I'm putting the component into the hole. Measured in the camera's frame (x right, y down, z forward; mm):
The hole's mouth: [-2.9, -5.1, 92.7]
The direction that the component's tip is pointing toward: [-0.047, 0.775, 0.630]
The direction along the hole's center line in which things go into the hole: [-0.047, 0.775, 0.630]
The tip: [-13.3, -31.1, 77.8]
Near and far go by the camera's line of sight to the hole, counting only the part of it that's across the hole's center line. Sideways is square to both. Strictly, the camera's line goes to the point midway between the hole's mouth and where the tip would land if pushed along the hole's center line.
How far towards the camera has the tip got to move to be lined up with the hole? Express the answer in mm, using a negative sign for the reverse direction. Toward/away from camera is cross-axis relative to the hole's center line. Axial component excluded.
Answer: 5.7

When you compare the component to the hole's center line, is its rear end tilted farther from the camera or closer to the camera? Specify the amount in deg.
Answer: 0°

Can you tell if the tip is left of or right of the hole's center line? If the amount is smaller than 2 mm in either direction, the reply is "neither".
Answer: left

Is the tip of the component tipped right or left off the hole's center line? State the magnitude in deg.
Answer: 0°
